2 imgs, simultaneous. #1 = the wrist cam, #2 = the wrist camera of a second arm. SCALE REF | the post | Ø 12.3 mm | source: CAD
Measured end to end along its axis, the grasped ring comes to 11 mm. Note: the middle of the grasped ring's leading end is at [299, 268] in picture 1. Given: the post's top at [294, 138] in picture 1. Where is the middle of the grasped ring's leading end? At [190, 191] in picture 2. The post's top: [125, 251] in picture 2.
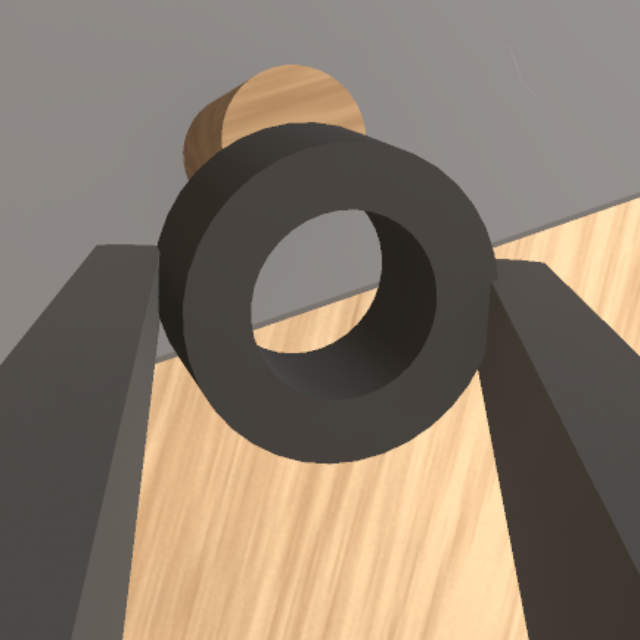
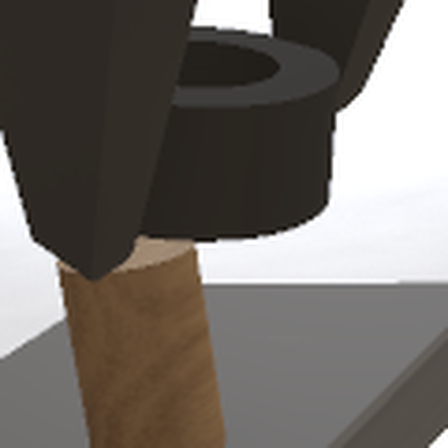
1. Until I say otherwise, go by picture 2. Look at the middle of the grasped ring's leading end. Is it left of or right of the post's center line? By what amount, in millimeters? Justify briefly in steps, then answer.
Leading end at [190, 191], post at [125, 251]
Gap along the axis ≈ 6.3 mm
Pushed straight on, it lands at [201, 265]
Its miss has a component of 72.6 px right
Scale that way ≈ 11.75 px/mm
Offset = 72.6 / 11.75 = 6.2 mm
Answer: right, 6.2 mm

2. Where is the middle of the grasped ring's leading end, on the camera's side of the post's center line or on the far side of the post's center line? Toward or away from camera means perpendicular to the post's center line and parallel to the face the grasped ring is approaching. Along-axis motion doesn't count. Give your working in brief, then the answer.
Picture 2: leading end at [190, 191], post at [125, 251]
Picture 1: leading end at [299, 268], post at [294, 138]
Let g be the gap along the axis, d the offset away from picture 2's camera, and s the offset to the right in picture 2
s ≈ 6.2 mm
In picture 2 it looks 3.9 mm out along the axis: 0.97 g + 0.25 d = 3.9
In picture 1 it looks -2.9 mm out along the axis: 0.27 g + 0.85 d + 0.46 s = -2.9
Solving: g = 6.3 mm, d = -8.8 mm
Answer: camera's side

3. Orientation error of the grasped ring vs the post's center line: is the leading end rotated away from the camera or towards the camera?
away

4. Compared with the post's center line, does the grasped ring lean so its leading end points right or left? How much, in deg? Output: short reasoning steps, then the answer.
Leading end at [190, 191]
10 mm back along its center line: [194, 72]
If it were straight, that would be at [170, 69]
The difference has a component of 22.8 px right
At about 12.58 px/mm, that's 22.8 / 12.58 = 1.8 mm
Its rear end leans asin(1.8 / 10) = 10° that way, so its leading end points left
Answer: left, 10°
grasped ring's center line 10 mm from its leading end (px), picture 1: [342, 303]
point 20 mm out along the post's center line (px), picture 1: [371, 112]
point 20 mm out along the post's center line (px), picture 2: [86, 22]
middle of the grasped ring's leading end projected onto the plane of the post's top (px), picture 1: [279, 267]
